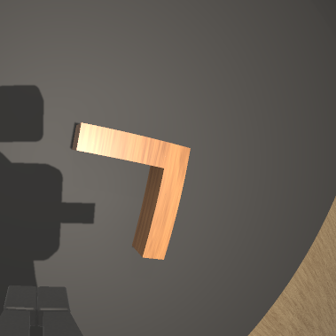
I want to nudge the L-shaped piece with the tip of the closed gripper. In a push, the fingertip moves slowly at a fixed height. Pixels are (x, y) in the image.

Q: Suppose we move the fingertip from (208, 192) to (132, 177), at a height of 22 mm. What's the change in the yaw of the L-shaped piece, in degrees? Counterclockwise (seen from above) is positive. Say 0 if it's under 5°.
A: 0
